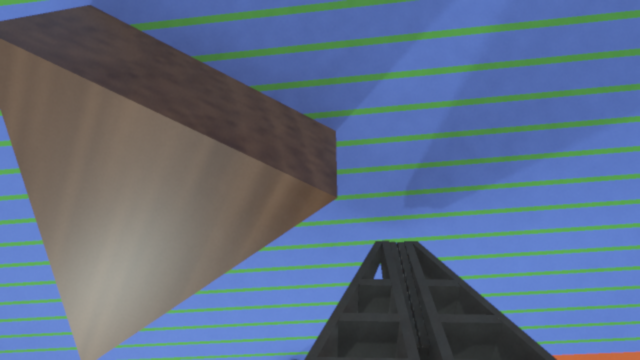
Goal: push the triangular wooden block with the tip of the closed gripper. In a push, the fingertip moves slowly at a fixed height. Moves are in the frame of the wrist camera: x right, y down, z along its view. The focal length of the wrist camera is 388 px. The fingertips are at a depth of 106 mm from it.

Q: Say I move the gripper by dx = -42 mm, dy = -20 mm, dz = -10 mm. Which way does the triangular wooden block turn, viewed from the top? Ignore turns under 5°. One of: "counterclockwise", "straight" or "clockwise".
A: counterclockwise
